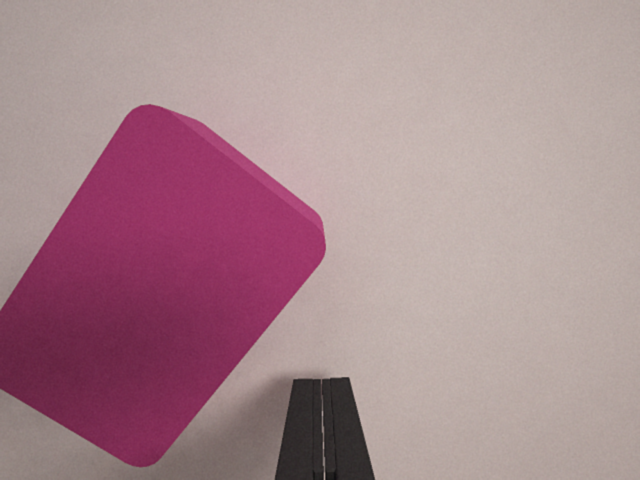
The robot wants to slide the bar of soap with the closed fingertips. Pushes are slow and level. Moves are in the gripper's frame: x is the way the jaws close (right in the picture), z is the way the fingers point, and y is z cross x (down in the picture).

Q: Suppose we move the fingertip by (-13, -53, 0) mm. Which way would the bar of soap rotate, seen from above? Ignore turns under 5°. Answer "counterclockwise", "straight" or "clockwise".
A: counterclockwise
